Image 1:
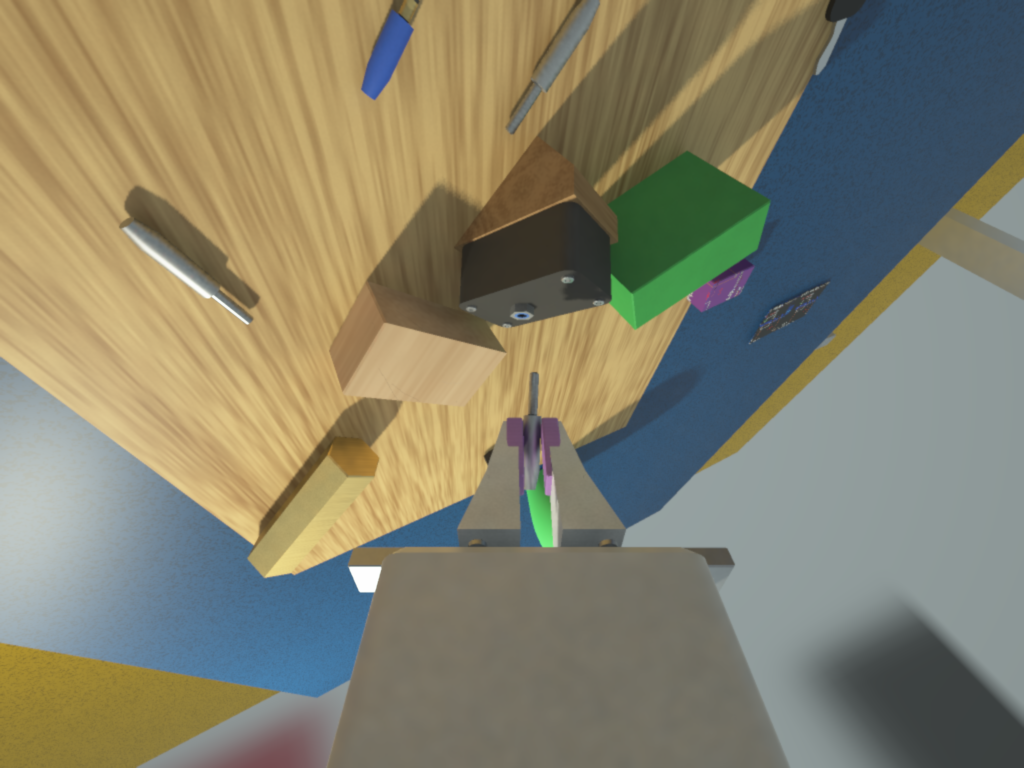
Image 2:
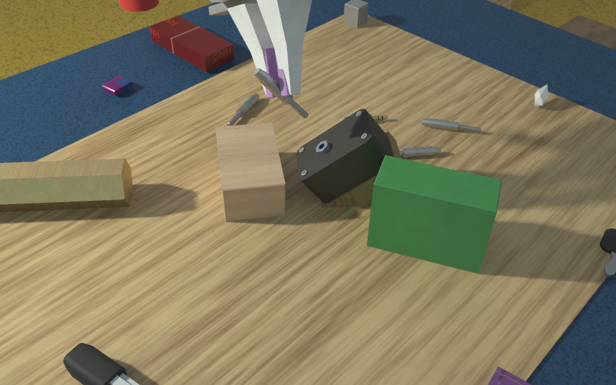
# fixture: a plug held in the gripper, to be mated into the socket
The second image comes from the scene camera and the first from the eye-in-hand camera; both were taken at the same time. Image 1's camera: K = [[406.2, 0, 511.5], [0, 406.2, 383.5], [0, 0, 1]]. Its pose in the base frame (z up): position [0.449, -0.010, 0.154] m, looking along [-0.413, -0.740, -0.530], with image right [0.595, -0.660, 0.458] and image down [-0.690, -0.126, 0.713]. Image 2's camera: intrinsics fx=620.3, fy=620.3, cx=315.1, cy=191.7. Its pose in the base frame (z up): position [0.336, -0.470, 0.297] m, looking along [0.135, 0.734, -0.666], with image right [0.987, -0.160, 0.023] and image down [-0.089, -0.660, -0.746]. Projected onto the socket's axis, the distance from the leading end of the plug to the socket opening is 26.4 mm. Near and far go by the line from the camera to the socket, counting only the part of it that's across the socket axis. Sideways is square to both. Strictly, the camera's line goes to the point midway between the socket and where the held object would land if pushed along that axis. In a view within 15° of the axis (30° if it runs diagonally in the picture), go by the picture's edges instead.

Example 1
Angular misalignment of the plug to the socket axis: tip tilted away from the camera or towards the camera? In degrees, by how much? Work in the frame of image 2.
away, 1 deg
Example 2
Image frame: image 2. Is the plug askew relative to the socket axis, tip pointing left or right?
right
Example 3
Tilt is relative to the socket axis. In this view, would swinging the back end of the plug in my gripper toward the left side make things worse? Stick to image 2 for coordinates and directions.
Yes
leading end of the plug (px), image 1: [534, 372]
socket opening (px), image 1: [521, 315]
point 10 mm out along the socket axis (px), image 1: [521, 337]
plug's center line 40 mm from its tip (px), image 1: [530, 470]
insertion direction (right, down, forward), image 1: [0.02, -0.98, 0.21]
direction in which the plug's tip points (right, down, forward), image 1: [0.05, -0.99, 0.13]
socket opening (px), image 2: [321, 146]
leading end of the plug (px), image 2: [306, 116]
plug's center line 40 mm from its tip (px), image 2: [264, 78]
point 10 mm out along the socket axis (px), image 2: [312, 137]
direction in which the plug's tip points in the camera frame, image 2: [0.63, 0.51, 0.58]
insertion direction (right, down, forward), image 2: [0.58, 0.57, 0.58]
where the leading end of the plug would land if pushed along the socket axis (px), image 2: [329, 141]
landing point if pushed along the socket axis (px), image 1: [535, 312]
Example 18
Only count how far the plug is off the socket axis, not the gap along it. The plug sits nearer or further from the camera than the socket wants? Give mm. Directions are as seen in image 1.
Nearer, 3.8 mm.
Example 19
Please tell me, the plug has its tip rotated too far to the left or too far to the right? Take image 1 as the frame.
Too far to the right.
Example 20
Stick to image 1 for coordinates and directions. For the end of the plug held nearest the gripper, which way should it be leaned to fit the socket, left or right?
right
